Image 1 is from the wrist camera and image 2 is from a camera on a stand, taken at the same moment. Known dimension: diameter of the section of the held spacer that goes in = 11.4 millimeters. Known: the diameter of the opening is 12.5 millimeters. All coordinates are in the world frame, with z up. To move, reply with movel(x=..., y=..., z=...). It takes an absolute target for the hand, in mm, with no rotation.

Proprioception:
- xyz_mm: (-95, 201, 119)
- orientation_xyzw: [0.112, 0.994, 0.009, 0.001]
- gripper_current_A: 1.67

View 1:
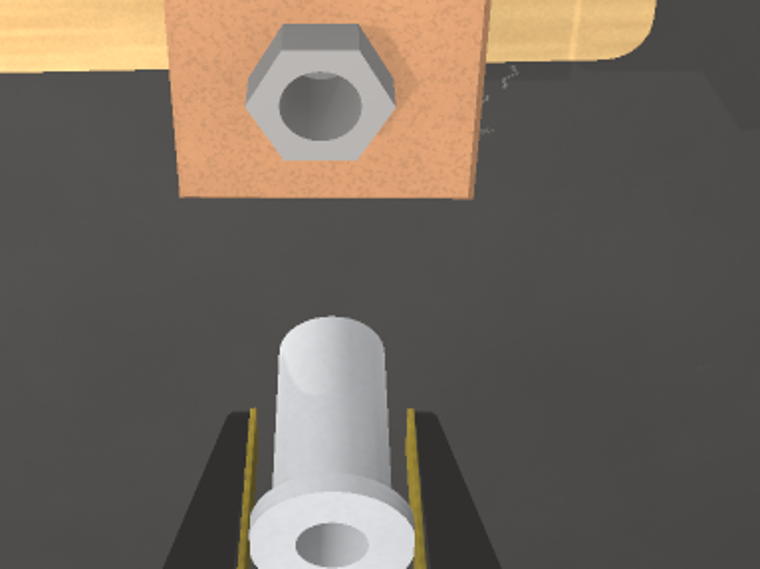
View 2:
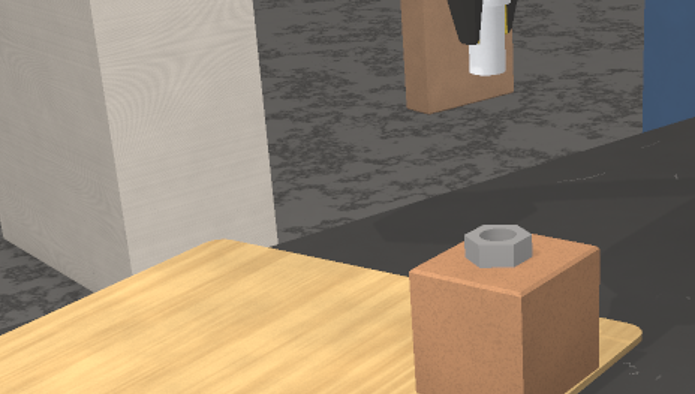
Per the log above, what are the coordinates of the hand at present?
(-95, 201, 119)
